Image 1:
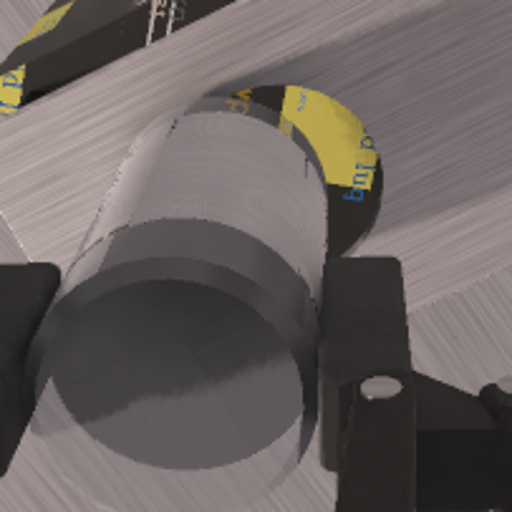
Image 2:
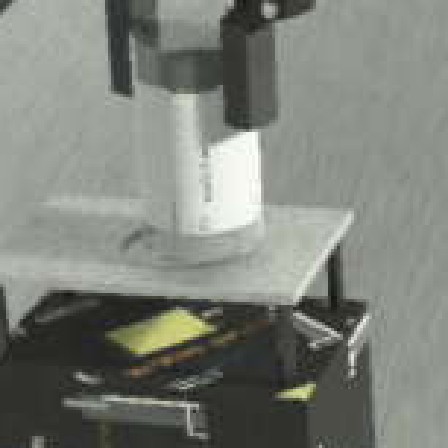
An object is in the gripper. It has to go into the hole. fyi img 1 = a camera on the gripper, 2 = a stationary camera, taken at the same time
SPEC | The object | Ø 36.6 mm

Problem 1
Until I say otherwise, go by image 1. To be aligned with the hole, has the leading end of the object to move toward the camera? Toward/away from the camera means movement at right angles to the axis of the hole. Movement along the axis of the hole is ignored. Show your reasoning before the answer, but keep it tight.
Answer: Image 1: leading end at (224, 192), hole at (278, 186)
Image 2: leading end at (202, 241), hole at (181, 242)
Let g be the gap along the axis, d the offset away from image 1's camera, and s the offset to the right in image 1
s ≈ -9.5 mm
In image 1 it looks 1.4 mm out along the axis: 0.35 g + 0.93 d + 0.05 s = 1.4
In image 2 it looks -0.3 mm out along the axis: 0.93 g + 0.23 d + 0.3 s = -0.3
Solving: g = 2.5 mm, d = 1.1 mm
So: yes

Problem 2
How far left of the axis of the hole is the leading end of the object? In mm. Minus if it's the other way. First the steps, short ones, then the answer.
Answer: Leading end at (224, 192), hole at (278, 186)
Gap along the axis ≈ 2.5 mm
Pushed straight in, it lands at (224, 187)
Its miss has a component of 53.3 px left
Scale that way ≈ 5.62 px/mm
Offset = 53.3 / 5.62 = 9.5 mm
So: 9.5

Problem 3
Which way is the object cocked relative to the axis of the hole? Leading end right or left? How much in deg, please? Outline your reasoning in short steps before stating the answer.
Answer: Leading end at (224, 192)
50 mm back along its center line: (190, 323)
If it were straight, that would be at (205, 324)
The difference has a component of 14.9 px left
At about 7.29 px/mm, that's 14.9 / 7.29 = 2.0 mm
Its back end leans asin(2.0 / 50) = 2° that way, so its leading end points right
So: 2 degrees right
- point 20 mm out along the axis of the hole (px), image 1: (277, 229)
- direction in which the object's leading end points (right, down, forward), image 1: [-0.02, -0.22, 0.97]
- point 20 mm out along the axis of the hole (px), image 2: (176, 182)
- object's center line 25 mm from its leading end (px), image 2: (198, 166)
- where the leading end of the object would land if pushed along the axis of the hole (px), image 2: (203, 249)

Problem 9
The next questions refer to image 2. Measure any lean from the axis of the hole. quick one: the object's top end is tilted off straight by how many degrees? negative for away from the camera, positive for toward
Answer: +2°

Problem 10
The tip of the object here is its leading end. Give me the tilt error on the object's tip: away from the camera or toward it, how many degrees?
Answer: Away from the camera, 2°
